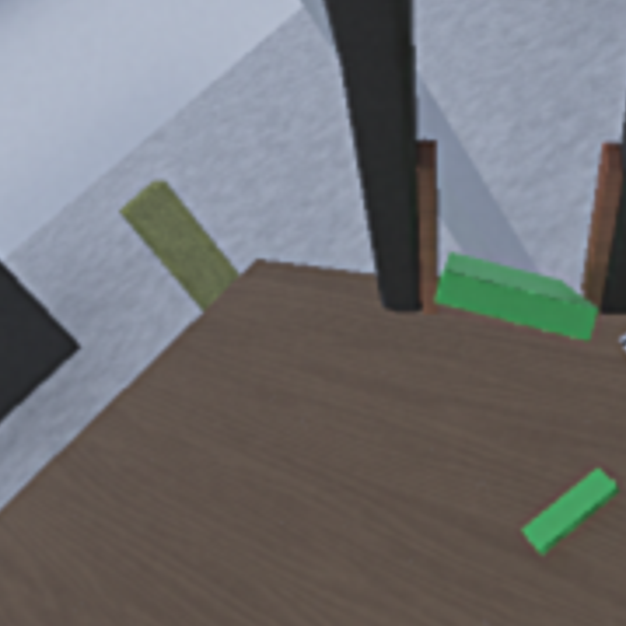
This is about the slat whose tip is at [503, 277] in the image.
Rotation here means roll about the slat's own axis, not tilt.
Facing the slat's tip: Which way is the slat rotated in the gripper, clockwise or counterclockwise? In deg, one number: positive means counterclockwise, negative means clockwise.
13.6
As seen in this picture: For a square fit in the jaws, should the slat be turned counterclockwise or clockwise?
counterclockwise
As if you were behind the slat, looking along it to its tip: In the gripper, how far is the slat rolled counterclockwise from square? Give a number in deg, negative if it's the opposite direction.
-13.6
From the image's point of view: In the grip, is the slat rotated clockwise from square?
yes
